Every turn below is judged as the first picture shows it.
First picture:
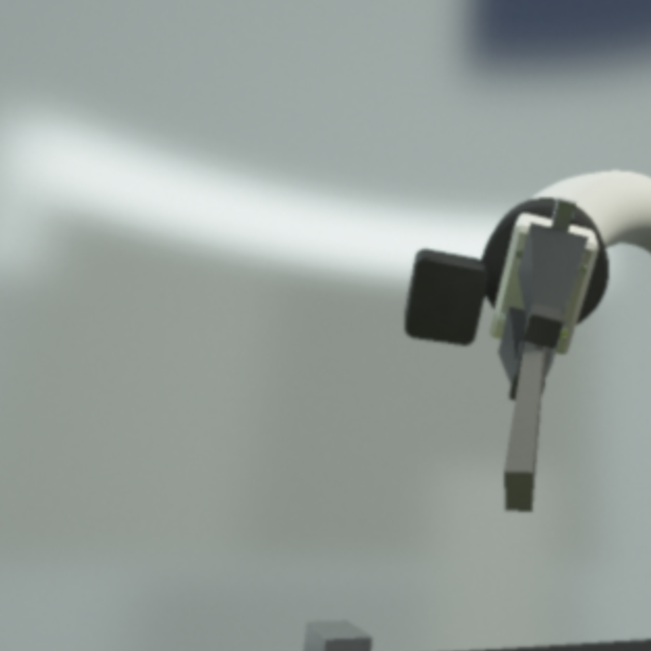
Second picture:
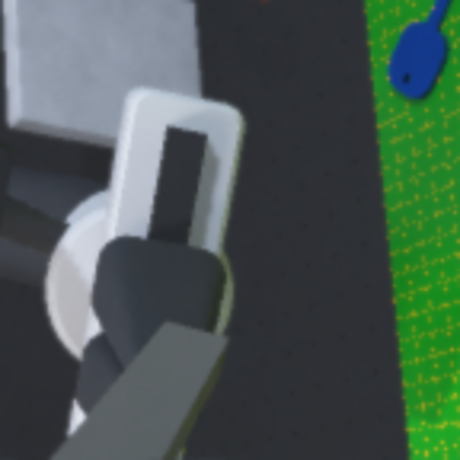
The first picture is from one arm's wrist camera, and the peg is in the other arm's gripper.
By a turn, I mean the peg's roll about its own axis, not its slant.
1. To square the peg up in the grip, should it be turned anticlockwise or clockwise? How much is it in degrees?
14° clockwise
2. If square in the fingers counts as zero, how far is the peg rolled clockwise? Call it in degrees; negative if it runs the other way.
-14
